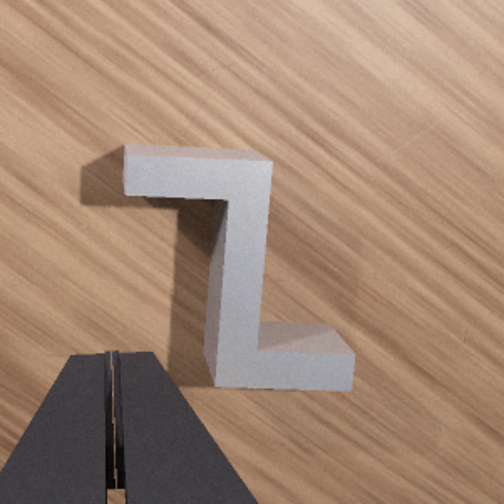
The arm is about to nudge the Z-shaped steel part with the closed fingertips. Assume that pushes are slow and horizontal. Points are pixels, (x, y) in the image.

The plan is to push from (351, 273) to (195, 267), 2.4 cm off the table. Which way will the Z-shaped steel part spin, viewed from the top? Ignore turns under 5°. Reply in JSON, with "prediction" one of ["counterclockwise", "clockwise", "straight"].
{"prediction": "straight"}
